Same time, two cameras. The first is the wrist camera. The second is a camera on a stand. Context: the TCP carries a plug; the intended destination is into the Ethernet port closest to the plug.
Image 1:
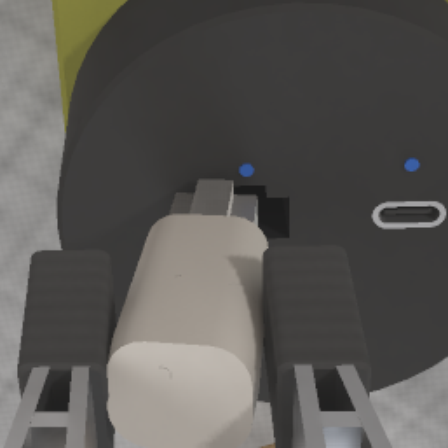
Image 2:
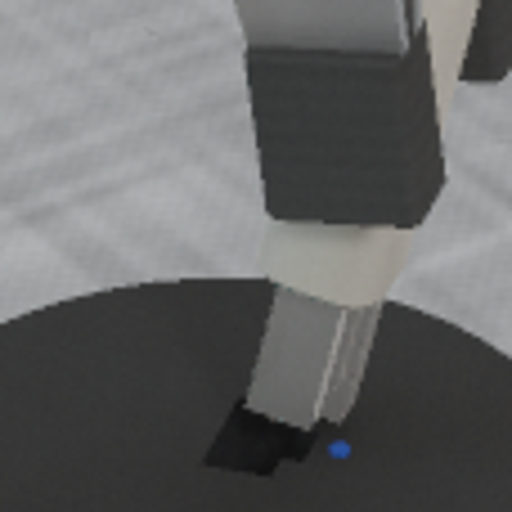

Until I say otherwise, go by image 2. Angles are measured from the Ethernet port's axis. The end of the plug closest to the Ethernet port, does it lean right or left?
It leans left.
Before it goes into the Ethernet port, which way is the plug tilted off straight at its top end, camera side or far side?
Far side
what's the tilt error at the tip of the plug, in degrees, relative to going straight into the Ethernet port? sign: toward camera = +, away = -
+3.2°
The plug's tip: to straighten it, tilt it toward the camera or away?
Away, by 3.2°.
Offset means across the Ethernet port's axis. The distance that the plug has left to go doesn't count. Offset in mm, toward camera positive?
-3.5 mm
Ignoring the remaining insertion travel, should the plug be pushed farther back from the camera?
No.
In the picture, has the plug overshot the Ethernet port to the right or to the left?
It has overshot to the right.
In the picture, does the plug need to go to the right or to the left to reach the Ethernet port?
It needs to go to the left.
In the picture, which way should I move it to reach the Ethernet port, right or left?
left
